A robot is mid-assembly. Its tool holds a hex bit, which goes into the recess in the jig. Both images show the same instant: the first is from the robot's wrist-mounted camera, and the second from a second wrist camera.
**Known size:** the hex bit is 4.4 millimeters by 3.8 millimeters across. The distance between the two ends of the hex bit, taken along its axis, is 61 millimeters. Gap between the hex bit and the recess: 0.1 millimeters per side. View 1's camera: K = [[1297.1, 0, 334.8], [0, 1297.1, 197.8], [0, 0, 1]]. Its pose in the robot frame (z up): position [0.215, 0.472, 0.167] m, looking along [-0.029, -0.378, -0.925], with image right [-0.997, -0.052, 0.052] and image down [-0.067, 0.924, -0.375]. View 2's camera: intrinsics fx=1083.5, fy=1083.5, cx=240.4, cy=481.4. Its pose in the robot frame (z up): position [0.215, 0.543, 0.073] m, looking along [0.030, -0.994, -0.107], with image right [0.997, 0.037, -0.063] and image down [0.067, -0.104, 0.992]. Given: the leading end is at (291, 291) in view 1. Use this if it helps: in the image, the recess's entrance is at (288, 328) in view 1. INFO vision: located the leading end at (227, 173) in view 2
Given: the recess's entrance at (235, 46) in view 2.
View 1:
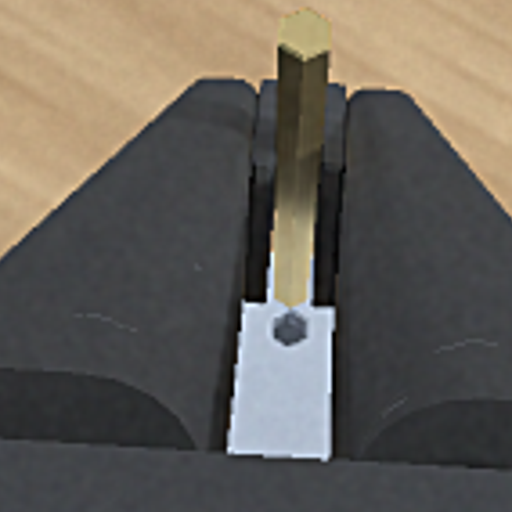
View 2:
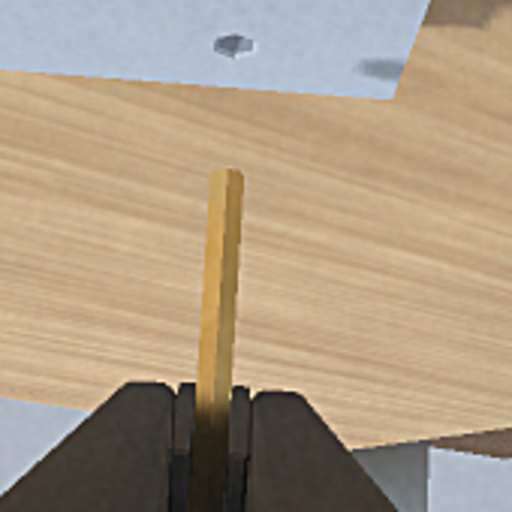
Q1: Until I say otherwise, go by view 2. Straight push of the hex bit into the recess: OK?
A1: Yes. It's lined up and straight, so guide it straight in.
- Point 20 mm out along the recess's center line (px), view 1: (292, 276)
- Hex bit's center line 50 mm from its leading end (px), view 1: (301, 97)
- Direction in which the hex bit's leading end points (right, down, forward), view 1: [-0.05, 0.37, 0.93]
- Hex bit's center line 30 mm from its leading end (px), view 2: (210, 438)
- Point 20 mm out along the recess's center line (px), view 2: (224, 217)
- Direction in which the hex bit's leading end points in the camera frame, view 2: [0.06, -0.99, 0.11]
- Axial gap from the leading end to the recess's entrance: 15.0 mm
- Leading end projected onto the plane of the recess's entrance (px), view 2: (235, 46)
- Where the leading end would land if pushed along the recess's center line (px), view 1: (288, 328)
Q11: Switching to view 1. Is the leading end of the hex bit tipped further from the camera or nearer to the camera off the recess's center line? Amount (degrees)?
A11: 0 degrees
